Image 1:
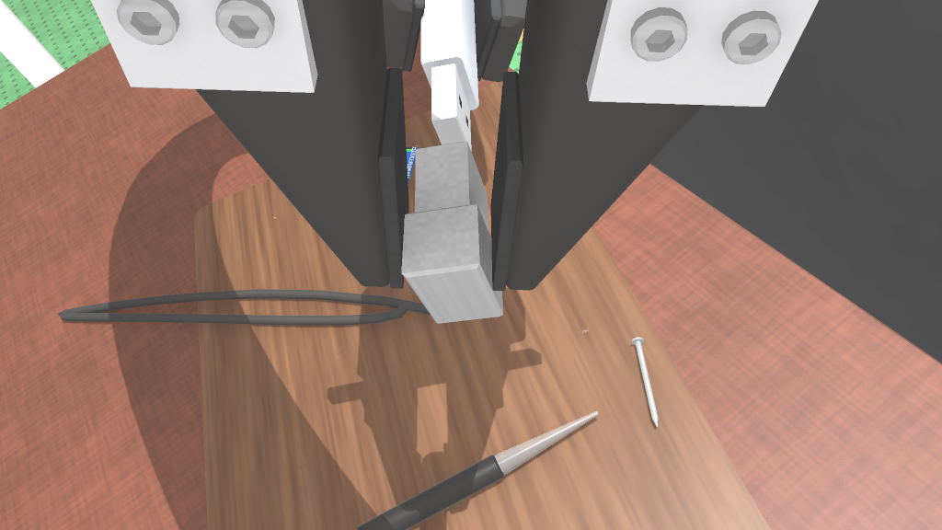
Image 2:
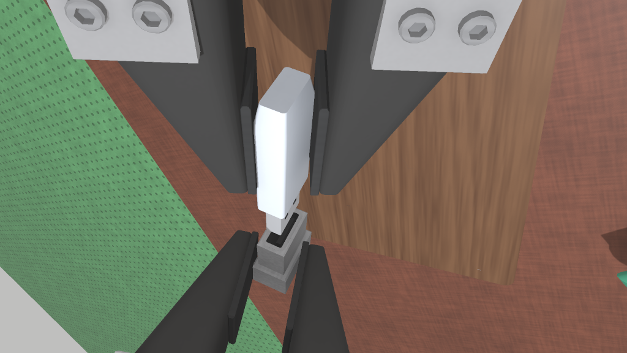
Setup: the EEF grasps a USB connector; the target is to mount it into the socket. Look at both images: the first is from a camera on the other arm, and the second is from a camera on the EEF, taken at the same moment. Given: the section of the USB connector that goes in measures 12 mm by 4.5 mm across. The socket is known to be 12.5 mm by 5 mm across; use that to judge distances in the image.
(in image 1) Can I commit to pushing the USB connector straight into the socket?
Yes. It's lined up and straight, so slide it straight in.
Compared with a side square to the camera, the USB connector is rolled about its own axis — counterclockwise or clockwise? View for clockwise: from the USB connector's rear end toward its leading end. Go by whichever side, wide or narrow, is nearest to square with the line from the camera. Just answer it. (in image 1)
clockwise
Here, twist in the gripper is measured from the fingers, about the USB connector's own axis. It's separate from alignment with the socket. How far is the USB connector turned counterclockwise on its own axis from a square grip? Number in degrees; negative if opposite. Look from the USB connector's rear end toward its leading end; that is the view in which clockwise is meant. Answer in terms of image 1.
-25
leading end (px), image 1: (452, 139)
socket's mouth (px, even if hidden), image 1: (453, 171)
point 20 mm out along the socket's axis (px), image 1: (451, 82)
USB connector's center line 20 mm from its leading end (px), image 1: (450, 54)
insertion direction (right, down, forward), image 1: [0.03, 0.89, -0.46]
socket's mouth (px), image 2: (282, 227)
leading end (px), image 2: (283, 215)
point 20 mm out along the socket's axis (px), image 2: (283, 189)
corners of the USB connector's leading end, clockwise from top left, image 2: (285, 196), (299, 202), (280, 236), (266, 229)
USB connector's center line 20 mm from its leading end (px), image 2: (283, 174)
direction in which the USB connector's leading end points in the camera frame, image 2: [-0.06, 0.58, 0.81]
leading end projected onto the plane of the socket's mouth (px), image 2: (282, 227)
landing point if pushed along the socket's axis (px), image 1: (452, 171)
